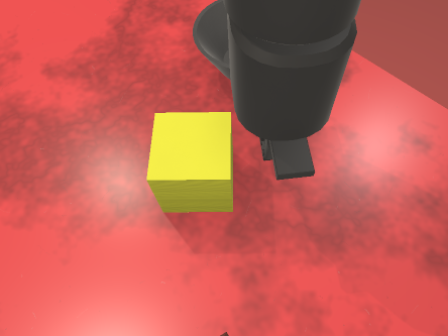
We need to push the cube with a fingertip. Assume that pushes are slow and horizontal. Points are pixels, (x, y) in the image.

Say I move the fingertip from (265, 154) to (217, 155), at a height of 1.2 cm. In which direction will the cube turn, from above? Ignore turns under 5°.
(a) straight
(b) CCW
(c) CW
b
